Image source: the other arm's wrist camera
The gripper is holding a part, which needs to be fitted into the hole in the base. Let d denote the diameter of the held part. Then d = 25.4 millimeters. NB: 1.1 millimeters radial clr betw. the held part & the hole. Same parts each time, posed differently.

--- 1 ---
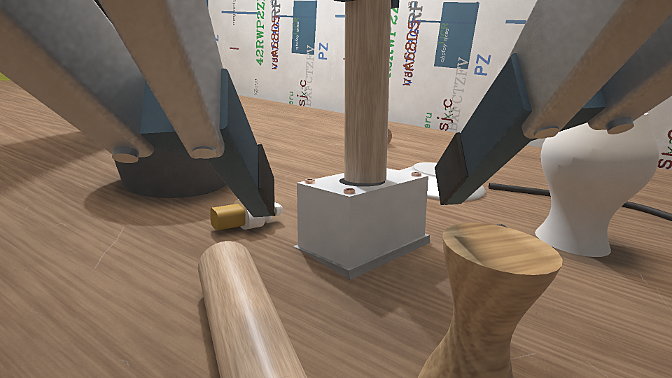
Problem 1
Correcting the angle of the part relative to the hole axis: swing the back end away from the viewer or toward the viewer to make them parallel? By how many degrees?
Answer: 1 degree toward
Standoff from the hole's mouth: 1 mm

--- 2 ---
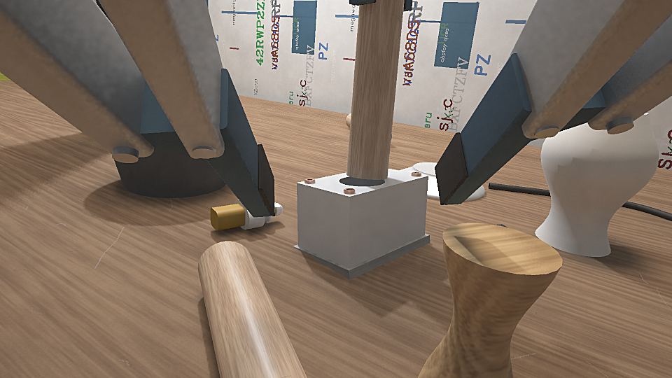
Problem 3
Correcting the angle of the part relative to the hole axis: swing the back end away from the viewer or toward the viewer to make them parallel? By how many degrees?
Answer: 4 degrees toward
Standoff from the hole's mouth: 1 mm
